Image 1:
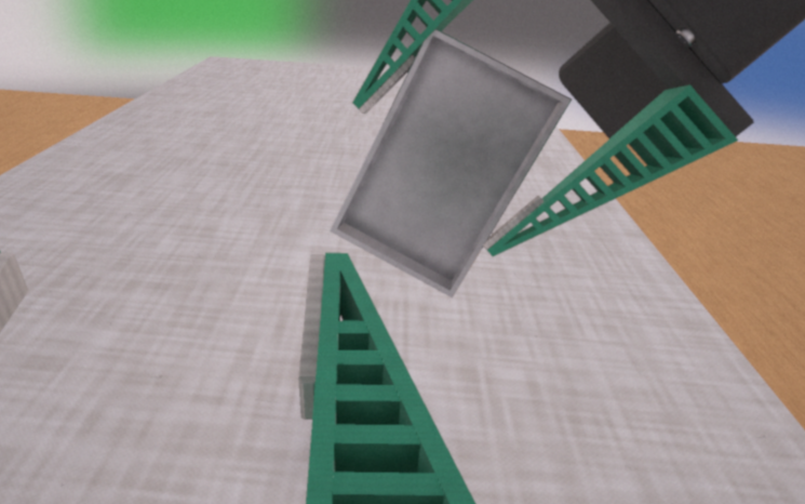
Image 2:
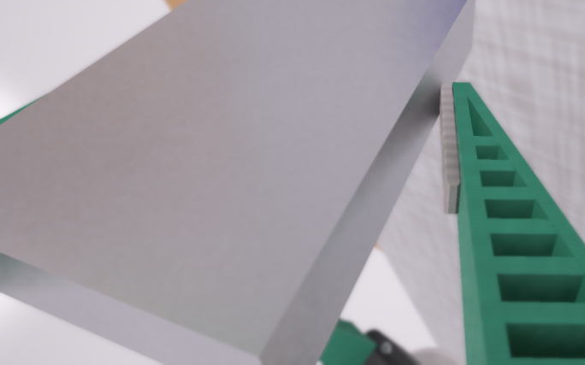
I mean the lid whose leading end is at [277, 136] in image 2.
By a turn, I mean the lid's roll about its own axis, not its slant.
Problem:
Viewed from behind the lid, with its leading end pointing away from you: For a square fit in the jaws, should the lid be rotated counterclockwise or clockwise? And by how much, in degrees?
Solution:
Counterclockwise, 19 degrees
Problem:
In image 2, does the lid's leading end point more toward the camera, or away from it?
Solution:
Away
